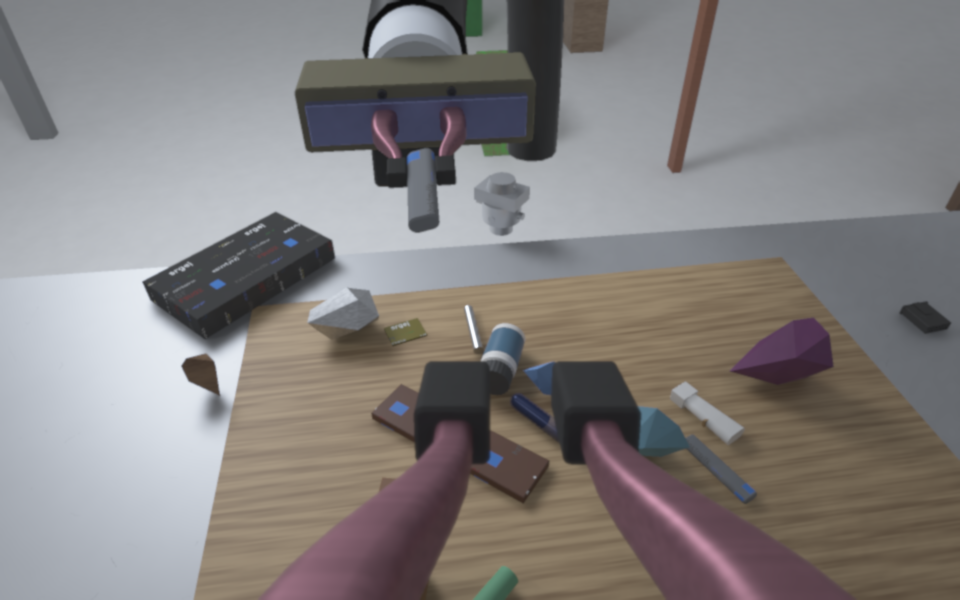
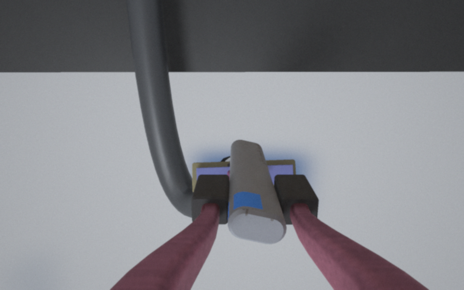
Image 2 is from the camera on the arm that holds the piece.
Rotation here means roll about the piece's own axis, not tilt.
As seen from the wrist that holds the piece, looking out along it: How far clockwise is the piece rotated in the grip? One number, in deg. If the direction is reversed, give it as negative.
13

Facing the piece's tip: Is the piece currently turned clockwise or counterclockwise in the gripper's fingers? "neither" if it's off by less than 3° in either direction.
counterclockwise
